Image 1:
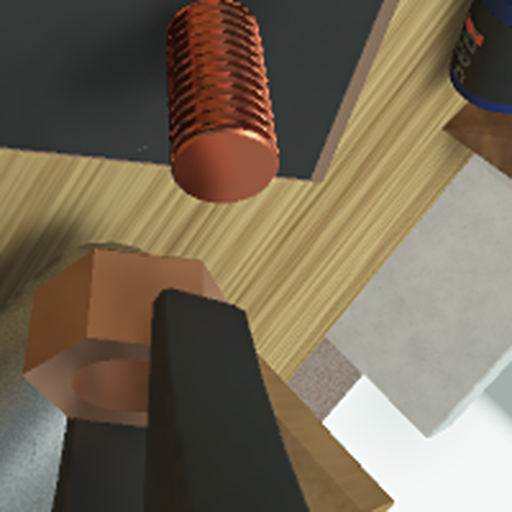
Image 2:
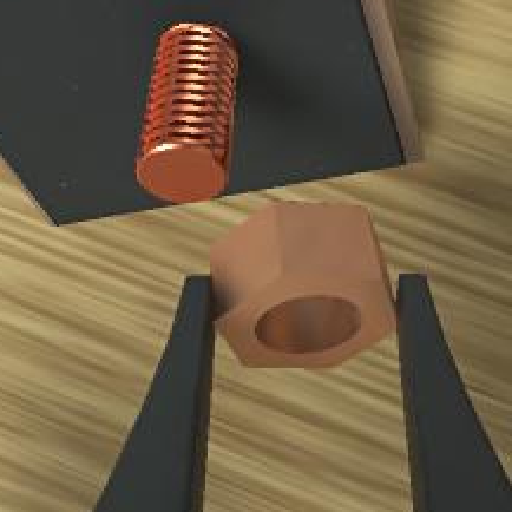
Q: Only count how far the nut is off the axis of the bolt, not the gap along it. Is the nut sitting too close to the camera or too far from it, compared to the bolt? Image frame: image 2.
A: Too far

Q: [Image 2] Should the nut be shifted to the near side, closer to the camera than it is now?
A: Yes

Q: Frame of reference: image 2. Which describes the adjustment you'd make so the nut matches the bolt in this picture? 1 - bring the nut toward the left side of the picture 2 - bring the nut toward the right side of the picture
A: 1

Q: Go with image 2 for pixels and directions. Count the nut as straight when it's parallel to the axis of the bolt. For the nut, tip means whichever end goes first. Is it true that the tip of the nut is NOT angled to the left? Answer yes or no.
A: no
